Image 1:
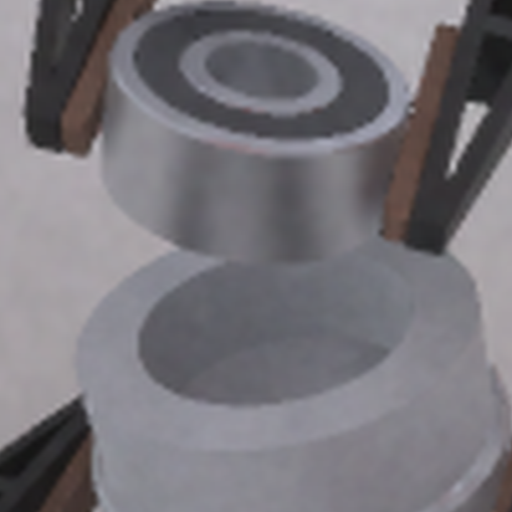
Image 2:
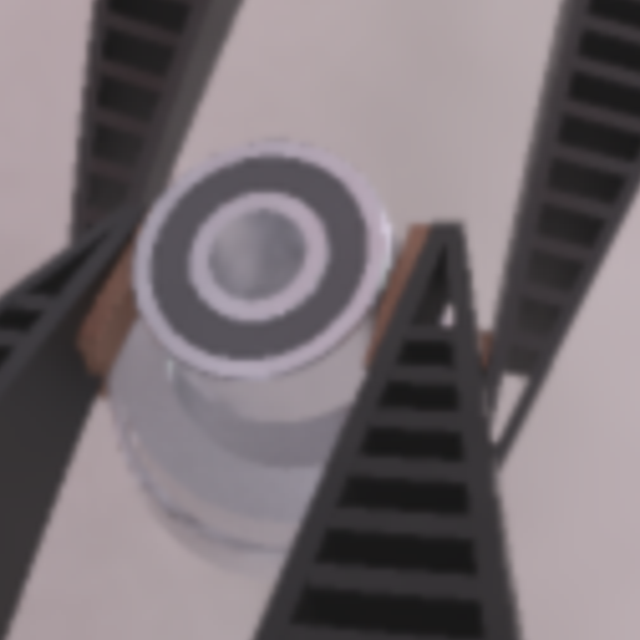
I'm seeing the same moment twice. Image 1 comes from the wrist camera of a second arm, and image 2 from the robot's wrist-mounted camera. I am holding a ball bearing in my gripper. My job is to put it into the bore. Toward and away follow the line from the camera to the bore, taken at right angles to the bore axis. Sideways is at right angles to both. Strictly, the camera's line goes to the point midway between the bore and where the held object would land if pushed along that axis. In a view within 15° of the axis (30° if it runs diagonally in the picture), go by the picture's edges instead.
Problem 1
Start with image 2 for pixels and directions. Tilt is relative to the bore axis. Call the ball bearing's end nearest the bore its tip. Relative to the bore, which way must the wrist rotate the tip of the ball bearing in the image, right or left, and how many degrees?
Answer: Left, 18 degrees
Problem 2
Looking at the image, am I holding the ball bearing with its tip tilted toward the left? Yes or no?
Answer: No
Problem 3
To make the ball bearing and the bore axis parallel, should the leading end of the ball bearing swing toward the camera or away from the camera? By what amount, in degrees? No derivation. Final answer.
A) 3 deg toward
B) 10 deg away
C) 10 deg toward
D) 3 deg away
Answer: D
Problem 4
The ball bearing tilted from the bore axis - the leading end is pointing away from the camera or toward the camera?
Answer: toward
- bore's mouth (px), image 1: (274, 321)
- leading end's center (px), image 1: (245, 175)
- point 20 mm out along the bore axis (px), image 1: (234, 114)
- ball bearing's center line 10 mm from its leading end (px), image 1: (262, 70)
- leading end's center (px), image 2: (287, 302)
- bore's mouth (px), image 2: (285, 354)
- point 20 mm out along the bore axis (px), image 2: (289, 280)
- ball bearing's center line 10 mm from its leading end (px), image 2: (257, 254)
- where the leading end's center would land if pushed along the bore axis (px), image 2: (285, 353)
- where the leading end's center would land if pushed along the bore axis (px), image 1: (274, 321)
